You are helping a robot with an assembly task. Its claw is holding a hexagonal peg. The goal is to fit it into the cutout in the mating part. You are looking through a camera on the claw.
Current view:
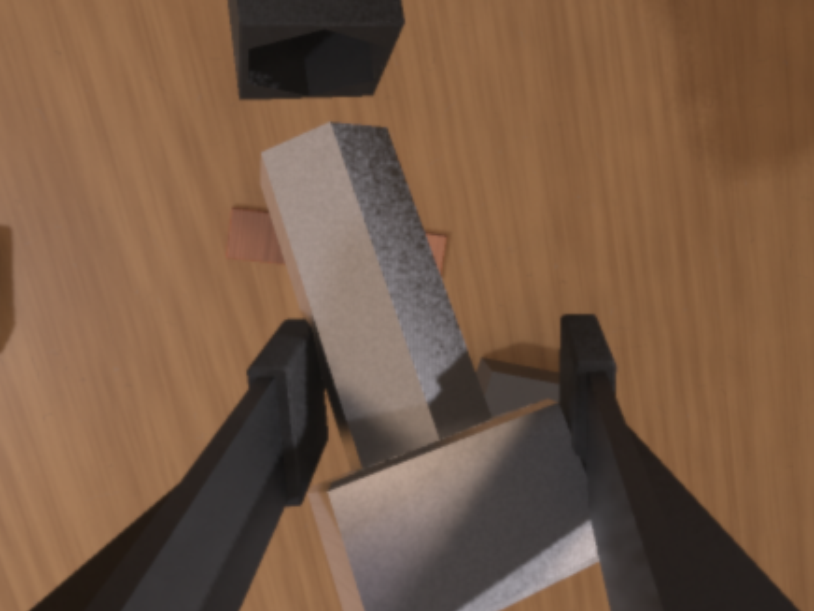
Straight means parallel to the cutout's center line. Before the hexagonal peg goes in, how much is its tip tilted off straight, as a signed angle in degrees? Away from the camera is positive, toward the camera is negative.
+5°
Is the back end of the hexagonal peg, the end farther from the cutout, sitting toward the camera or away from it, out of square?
Toward the camera
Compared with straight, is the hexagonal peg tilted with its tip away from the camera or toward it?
It's tilted with its tip away from the camera.
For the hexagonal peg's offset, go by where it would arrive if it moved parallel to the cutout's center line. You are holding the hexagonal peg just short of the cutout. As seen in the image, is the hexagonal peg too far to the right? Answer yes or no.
No
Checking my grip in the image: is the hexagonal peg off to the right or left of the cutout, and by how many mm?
Left, 1.0 mm
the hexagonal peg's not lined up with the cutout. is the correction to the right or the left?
to the right
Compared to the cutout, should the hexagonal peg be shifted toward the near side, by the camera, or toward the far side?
Toward the near side, 7.1 mm.
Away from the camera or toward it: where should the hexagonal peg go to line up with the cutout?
Toward it
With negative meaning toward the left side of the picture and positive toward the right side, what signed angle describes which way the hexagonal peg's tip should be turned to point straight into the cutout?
+10°
